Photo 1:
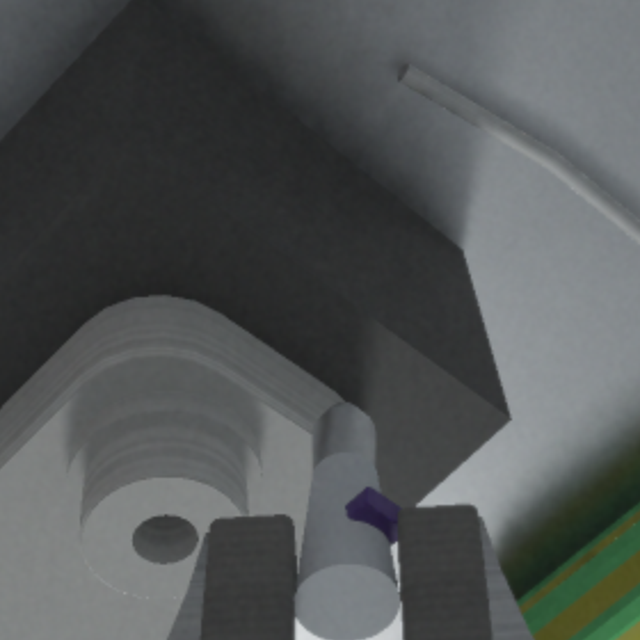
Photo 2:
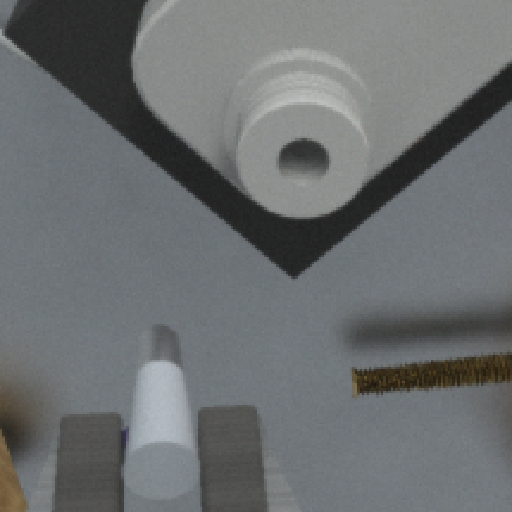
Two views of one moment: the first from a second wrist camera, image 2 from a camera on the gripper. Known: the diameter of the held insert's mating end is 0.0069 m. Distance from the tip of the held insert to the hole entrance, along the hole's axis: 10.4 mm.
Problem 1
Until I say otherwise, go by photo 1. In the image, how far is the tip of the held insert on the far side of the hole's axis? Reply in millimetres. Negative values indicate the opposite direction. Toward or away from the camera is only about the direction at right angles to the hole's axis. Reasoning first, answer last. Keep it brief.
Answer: Photo 1: tip at [343, 415], hole at [165, 539]
Photo 2: tip at [159, 333], hole at [303, 162]
Let g be the gap along the axis, d the offset away from photo 1's camera, and s the offset to the right in photo 1
s ≈ 21.1 mm
In photo 1 it looks -13.4 mm out along the axis: 0.64 g + 0.76 d - 0.06 s = -13.4
In photo 2 it looks 24.0 mm out along the axis: 0.47 g - 0.87 d - 0.12 s = 24.0
Solving: g = 10.5 mm, d = -24.8 mm
=> -24.8
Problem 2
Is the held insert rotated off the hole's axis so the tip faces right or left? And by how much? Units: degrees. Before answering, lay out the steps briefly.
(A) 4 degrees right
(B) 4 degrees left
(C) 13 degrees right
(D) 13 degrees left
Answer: Tip at [343, 415]
30 mm back along its center line: [347, 599]
If it were straight, that would be at [369, 596]
The difference has a component of 22.4 px left
At about 10.47 px/mm, that's 22.4 / 10.47 = 2.1 mm
Its back end leans asin(2.1 / 30) = 4° that way, so its tip points right
=> A
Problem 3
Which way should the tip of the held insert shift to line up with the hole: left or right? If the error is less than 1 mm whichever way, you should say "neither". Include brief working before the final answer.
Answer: Tip at [343, 415], hole at [165, 539]
Gap along the axis ≈ 10.4 mm
Pushed straight in, it lands at [336, 363]
Its miss has a component of 180.7 px right
Scale that way ≈ 8.55 px/mm
Offset = 180.7 / 8.55 = 21.1 mm
=> left
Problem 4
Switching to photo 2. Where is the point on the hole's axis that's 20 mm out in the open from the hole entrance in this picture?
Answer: [309, 231]
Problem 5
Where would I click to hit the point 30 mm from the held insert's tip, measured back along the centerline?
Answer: [161, 467]
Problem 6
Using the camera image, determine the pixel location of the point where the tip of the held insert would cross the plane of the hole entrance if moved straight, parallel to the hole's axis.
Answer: [163, 294]
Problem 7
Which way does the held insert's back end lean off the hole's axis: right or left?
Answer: right
